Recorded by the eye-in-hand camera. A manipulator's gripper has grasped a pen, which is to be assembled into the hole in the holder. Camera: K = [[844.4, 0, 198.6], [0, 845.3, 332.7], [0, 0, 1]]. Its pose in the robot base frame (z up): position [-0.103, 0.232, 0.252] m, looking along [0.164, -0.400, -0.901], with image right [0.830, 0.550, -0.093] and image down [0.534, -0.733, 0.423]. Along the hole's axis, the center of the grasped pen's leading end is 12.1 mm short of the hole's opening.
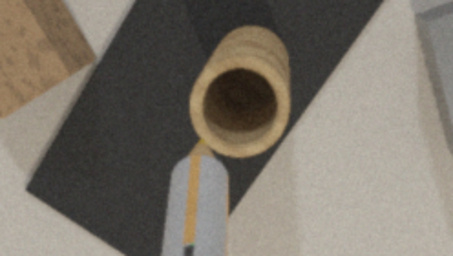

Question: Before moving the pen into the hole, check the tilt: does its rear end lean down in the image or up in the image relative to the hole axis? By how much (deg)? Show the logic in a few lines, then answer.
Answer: Leading end at [202, 141]
30 mm back along its center line: [197, 219]
If it were straight, that would be at [187, 179]
The difference has a component of 41.6 px down in the image
At about 5.55 px/mm, that's 41.6 / 5.55 = 7.5 mm
Its rear end leans asin(7.5 / 30) = 14° that way, so its leading end points up in the image
Answer: Down, 14°
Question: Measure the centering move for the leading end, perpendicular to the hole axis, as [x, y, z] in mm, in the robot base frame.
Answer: [3.1, 7.7, 0.0]
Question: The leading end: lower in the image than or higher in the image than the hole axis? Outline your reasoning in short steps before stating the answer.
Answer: Leading end at [202, 141], hole at [239, 107]
Gap along the axis ≈ 12.1 mm
Pushed straight in, it lands at [207, 129]
Its miss has a component of 22.2 px down in the image
Scale that way ≈ 4.69 px/mm
Offset = 22.2 / 4.69 = 4.7 mm
Answer: Lower
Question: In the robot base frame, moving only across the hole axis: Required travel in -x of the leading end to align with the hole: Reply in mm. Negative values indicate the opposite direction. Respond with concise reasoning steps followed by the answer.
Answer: Move right ≈ 6.8 mm, along [0.83, 0.55, 0.00]
Move down in the image ≈ -4.7 mm, along [0.55, -0.83, 0.00]
x: 6.8 × 0.83 + -4.7 × 0.55 = 3.1 mm
Answer: -3.1
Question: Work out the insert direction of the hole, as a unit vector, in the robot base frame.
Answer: [0.00, 0.00, -1.00]
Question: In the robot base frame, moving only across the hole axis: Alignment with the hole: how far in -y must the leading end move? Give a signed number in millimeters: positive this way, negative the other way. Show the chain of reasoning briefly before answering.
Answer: Move right ≈ 6.8 mm, along [0.83, 0.55, 0.00]
Move down in the image ≈ -4.7 mm, along [0.55, -0.83, 0.00]
y: 6.8 × 0.55 + -4.7 × -0.83 = 7.6 mm
Answer: -7.6
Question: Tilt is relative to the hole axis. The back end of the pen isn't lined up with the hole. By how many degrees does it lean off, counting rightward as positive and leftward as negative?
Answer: +3°
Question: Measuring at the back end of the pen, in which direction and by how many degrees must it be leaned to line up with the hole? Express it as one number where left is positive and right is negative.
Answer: +3°
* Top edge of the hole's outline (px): [240, 68]
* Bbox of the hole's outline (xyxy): [201, 68, 277, 145]
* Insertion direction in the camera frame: [0.09, -0.42, 0.90]
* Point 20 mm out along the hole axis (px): [234, 126]
